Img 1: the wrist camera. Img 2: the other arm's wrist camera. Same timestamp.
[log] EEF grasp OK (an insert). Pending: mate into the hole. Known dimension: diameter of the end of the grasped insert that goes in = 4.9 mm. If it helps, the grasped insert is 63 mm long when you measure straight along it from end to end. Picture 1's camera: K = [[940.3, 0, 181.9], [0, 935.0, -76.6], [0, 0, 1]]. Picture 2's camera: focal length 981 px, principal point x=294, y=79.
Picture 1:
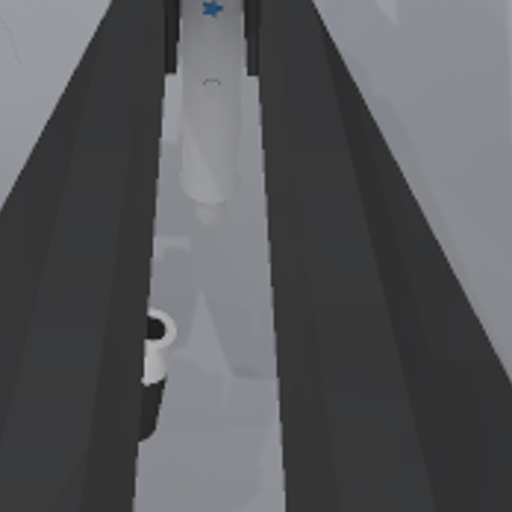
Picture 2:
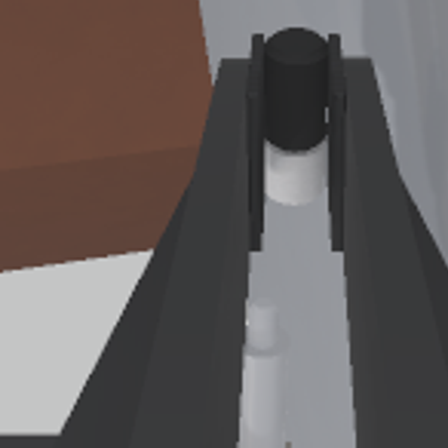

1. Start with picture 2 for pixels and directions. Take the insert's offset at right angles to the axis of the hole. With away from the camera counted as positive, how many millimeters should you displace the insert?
-5.1 mm
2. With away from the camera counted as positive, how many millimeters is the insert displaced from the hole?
5.1 mm
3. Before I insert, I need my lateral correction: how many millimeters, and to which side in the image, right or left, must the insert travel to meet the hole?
4.4 mm, right
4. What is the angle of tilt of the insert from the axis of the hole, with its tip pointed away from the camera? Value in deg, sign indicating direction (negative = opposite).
10
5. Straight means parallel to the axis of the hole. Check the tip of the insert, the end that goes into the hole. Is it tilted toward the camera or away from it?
Away from it
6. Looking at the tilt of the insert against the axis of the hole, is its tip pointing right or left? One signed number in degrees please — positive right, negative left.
1
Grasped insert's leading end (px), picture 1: x=211, y=218
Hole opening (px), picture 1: x=151, y=328
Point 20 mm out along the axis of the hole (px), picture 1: x=169, y=239
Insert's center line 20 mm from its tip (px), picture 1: x=211, y=115
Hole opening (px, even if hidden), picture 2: x=293, y=185
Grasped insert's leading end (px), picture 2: x=263, y=303
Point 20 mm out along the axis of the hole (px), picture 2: x=291, y=286
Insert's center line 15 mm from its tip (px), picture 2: x=261, y=376
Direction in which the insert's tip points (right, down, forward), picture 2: [0.04, -0.92, -0.40]
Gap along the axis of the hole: 28.9 mm
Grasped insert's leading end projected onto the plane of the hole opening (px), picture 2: x=263, y=162
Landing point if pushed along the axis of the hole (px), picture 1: x=181, y=351
